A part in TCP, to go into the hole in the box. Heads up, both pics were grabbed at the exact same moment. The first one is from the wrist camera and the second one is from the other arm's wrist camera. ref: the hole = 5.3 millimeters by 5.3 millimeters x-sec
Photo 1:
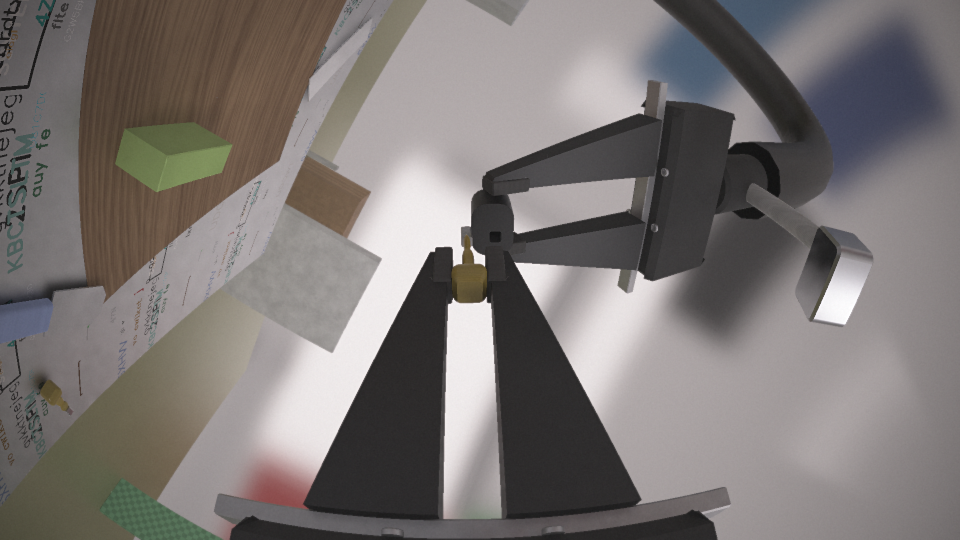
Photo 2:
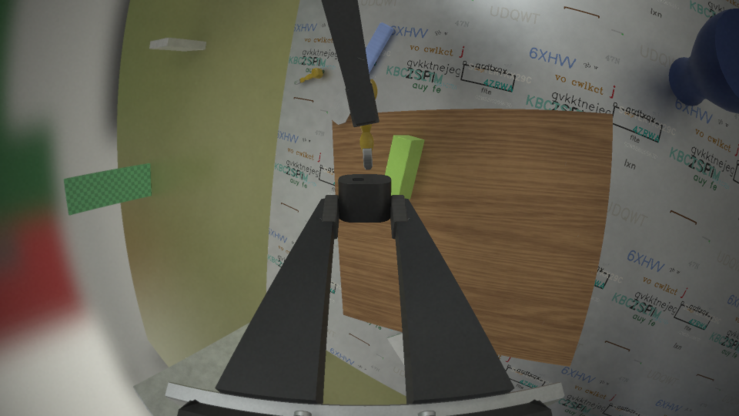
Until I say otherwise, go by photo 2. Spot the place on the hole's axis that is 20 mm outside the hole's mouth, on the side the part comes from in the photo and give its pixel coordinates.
(357, 137)
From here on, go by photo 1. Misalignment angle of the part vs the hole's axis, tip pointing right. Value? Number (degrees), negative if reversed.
-2
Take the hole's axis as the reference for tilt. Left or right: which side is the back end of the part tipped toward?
Right
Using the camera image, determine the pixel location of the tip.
(466, 229)
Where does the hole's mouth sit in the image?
(495, 236)
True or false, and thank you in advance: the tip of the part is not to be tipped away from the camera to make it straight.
False
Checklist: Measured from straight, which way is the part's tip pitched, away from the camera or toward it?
The tip is pitched 3° toward the camera.
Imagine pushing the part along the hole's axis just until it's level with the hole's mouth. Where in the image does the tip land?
(466, 226)
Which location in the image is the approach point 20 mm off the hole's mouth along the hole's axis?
(498, 259)
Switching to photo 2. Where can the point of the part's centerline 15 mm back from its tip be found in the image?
(366, 139)
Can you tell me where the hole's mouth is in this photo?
(358, 179)
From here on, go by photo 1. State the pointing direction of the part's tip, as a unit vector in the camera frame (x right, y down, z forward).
[-0.05, -0.56, 0.83]
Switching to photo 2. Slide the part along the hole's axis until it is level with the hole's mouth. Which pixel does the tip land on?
(368, 173)
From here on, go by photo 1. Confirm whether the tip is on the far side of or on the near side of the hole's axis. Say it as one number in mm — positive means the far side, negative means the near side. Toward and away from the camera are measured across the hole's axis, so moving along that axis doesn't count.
-6
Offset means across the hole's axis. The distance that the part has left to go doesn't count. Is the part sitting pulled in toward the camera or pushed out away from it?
Pulled in toward the camera, 6 mm.
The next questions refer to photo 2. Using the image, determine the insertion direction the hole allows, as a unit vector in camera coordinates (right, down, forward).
[0.00, 0.94, 0.34]
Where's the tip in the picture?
(368, 169)
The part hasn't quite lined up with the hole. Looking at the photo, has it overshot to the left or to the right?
It has overshot to the right.
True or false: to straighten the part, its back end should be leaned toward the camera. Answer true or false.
false
